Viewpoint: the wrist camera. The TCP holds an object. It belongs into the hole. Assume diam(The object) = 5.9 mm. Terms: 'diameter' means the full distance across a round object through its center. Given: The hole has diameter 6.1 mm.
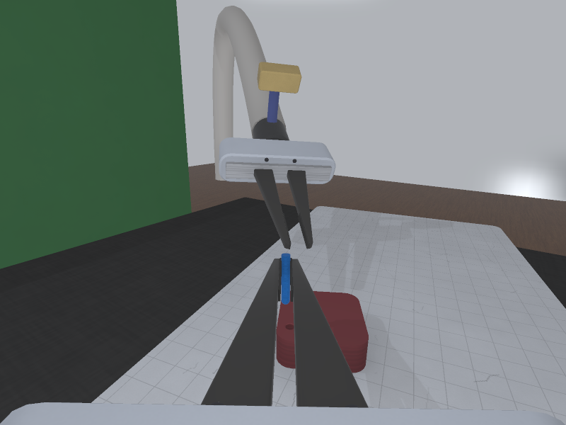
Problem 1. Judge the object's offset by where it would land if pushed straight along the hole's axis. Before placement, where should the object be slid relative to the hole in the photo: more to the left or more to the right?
It should be slid more to the right.
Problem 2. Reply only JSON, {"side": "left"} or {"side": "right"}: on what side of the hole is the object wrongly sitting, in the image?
{"side": "left"}
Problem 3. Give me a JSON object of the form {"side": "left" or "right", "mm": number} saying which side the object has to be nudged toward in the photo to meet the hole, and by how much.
{"side": "right", "mm": 3}
